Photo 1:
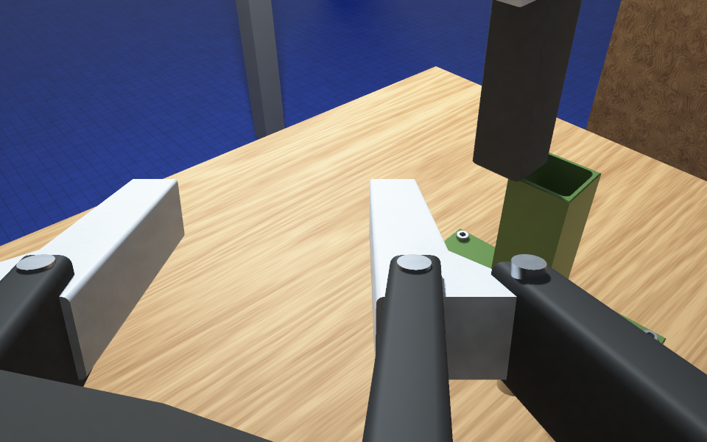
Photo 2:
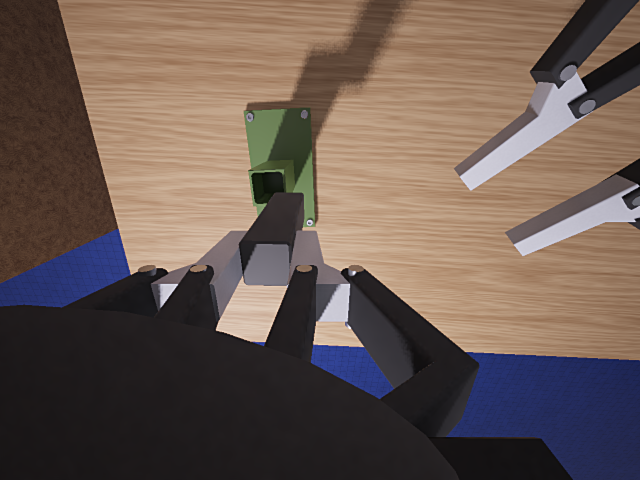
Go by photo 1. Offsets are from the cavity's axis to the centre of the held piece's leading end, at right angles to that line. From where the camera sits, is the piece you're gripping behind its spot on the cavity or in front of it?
In front

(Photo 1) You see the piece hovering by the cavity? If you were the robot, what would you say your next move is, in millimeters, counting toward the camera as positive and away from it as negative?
-8 mm

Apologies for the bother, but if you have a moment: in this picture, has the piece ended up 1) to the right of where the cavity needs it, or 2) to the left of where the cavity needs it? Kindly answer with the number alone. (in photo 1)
2

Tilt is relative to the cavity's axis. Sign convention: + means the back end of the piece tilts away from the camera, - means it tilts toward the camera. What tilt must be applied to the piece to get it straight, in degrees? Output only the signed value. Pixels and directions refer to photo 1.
-2

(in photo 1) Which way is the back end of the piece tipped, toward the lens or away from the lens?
Away from the lens
